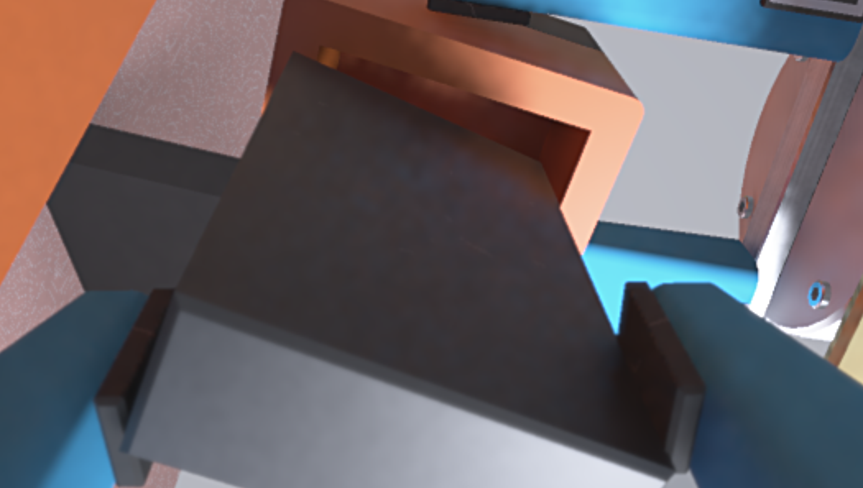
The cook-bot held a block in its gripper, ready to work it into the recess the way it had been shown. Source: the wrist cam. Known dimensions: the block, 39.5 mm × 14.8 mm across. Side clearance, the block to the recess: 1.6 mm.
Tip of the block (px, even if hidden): [401, 151]
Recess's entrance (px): [440, 144]
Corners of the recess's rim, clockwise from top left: [319, 45], [592, 130], [549, 234], [294, 158]
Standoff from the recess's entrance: 0.5 cm

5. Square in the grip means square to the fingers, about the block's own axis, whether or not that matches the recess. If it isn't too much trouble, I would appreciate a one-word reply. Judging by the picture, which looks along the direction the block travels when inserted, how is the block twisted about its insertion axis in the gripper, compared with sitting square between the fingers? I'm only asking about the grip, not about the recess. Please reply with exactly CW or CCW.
CW

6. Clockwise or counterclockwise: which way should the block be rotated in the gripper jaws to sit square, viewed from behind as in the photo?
Counterclockwise

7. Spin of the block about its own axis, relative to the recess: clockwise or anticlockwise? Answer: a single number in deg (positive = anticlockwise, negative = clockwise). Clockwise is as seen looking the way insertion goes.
-8.6

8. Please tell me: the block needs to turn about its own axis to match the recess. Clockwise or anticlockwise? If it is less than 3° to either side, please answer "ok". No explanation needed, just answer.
Anticlockwise
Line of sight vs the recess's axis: 17.5°
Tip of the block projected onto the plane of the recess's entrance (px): [403, 142]
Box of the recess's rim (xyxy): [294, 45, 592, 234]

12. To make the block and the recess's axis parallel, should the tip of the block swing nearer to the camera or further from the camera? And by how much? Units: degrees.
0.9° further
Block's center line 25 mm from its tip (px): [402, 221]

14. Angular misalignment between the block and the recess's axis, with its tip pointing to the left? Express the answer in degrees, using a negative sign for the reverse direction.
+4.9

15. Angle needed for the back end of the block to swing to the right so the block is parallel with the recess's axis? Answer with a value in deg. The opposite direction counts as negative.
-4.9
